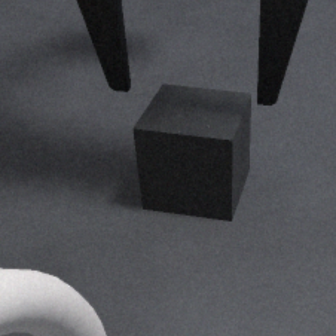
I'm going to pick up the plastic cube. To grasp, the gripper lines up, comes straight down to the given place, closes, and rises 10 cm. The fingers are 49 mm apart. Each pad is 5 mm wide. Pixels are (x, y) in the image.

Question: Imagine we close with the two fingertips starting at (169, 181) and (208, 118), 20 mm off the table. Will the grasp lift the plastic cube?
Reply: Yes.
